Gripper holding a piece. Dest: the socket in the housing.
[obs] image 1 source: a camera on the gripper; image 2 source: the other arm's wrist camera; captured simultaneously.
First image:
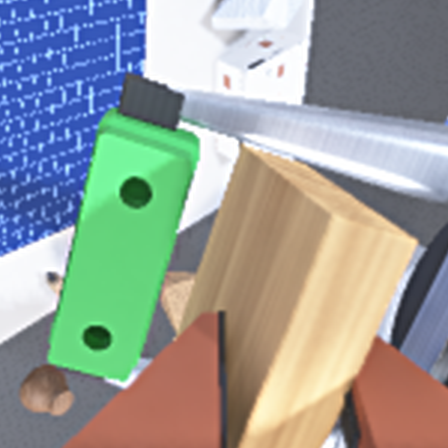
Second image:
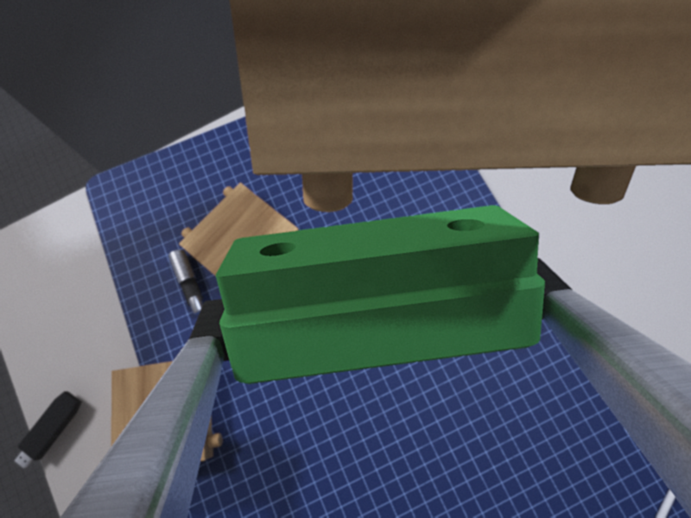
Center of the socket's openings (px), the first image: (115, 269)
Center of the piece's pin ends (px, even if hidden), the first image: (219, 271)
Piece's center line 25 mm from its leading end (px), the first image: (247, 316)
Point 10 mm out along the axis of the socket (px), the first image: (110, 286)
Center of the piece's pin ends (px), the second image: (462, 199)
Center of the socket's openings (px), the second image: (371, 236)
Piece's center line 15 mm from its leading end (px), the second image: (480, 85)
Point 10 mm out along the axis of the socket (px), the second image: (367, 187)
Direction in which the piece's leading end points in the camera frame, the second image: [0.01, 0.83, 0.55]
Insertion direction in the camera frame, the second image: [0.12, 0.91, 0.40]
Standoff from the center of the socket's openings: 11.7 mm
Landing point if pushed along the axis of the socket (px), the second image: (462, 274)
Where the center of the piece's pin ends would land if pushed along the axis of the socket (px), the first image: (219, 252)
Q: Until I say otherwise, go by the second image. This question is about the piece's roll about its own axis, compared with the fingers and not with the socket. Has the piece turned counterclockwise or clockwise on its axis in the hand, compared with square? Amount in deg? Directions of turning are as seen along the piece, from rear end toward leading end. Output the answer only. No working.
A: 18° clockwise
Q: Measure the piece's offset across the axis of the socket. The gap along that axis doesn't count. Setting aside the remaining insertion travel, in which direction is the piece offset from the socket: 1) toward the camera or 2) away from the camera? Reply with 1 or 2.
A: 1
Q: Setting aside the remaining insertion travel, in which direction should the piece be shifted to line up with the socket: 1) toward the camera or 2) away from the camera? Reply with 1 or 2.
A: 2
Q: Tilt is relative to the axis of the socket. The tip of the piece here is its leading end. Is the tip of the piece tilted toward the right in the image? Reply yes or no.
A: no
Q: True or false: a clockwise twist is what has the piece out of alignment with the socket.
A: True
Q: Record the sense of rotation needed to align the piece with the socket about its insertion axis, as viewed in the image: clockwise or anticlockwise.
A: anticlockwise
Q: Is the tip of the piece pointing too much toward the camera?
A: No
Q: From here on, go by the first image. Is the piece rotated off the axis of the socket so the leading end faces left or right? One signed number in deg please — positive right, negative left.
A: -11
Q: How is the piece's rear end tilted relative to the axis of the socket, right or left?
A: Right
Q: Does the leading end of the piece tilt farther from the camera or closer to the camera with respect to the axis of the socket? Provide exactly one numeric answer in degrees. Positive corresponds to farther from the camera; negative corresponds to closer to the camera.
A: 4
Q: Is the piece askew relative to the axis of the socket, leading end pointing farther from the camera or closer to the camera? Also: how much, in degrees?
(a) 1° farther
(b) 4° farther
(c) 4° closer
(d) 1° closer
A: b
